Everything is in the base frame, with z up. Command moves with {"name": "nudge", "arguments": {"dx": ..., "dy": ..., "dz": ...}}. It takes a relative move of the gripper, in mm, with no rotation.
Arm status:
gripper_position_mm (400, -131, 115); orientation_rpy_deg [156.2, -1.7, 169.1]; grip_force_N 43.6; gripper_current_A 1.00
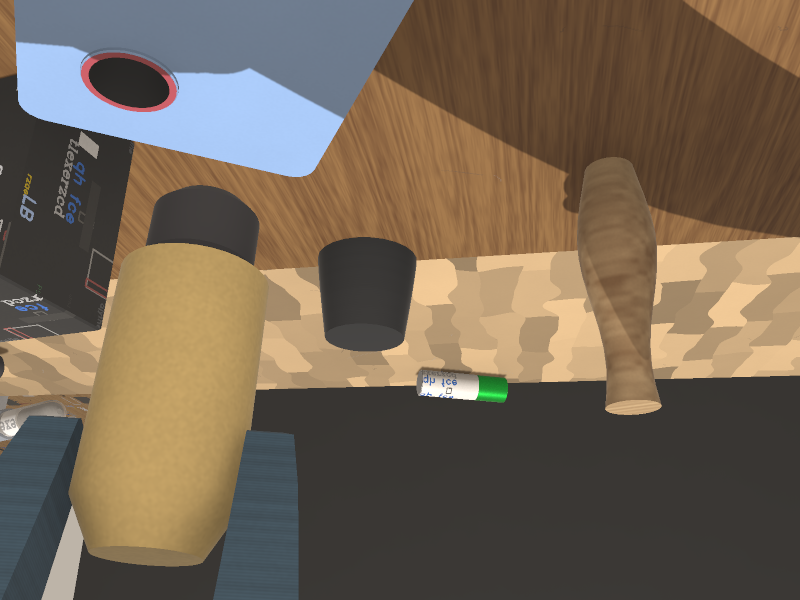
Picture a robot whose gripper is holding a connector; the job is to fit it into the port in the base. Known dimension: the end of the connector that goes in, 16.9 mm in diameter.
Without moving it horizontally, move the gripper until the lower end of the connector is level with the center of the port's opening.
{"name": "nudge", "arguments": {"dx": 0, "dy": 0, "dz": -49}}

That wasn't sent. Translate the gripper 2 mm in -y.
{"name": "nudge", "arguments": {"dx": 0, "dy": -2, "dz": 0}}
